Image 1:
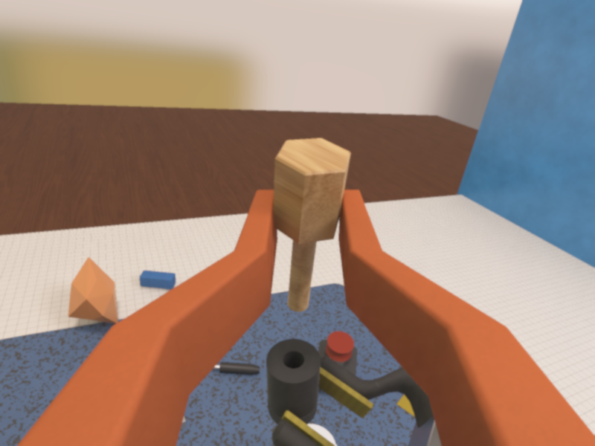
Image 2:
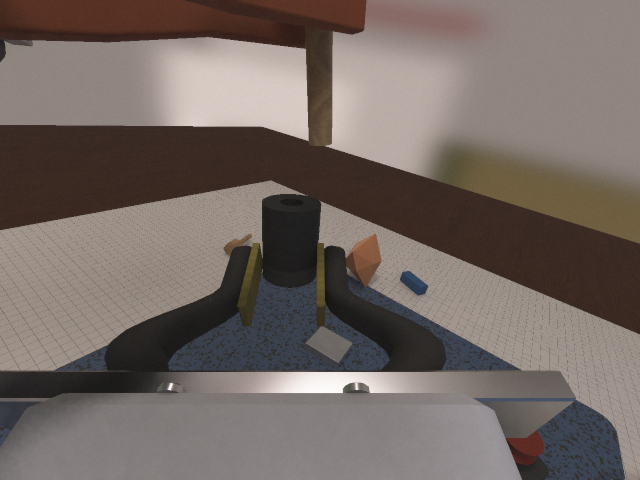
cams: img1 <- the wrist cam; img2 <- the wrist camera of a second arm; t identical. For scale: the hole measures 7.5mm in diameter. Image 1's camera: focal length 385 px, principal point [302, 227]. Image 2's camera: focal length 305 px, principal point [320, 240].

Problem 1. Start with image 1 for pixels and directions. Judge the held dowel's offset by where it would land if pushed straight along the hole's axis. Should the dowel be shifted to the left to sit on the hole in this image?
Yes

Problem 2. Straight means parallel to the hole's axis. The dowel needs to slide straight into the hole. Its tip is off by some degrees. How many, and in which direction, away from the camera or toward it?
7 degrees, away from the camera.

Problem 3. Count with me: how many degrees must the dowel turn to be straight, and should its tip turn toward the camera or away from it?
7 degrees, toward the camera.

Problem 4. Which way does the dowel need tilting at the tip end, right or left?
Right

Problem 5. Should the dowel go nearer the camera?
Yes

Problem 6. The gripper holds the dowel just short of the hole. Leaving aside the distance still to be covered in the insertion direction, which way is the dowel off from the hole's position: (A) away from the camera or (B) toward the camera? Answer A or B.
A

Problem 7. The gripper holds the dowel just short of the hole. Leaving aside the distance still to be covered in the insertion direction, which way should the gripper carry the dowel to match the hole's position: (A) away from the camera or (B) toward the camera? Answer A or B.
B
